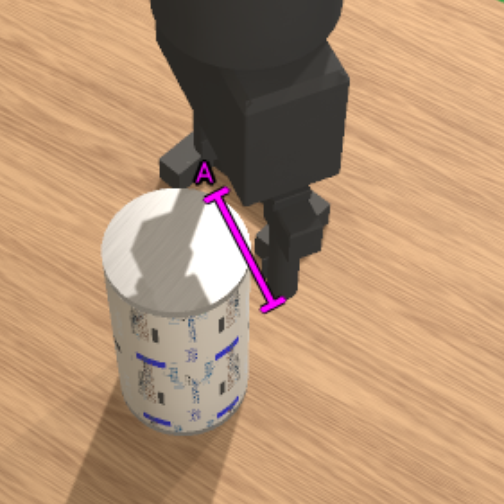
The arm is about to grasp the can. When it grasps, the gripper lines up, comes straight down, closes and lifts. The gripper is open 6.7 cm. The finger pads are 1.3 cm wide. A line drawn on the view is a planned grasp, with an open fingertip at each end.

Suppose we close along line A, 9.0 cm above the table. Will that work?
No.
